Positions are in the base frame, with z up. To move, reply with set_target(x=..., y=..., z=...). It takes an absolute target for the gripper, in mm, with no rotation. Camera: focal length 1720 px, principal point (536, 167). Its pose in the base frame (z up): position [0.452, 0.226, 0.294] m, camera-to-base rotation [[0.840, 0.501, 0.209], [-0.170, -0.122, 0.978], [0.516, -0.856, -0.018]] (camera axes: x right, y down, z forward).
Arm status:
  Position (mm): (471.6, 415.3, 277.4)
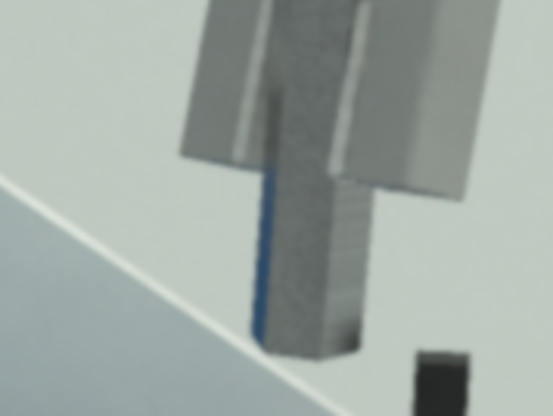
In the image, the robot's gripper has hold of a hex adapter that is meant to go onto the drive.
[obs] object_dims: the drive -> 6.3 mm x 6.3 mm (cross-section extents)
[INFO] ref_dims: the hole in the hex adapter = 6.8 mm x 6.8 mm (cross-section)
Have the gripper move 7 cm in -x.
set_target(x=401.6, y=415.3, z=277.4)
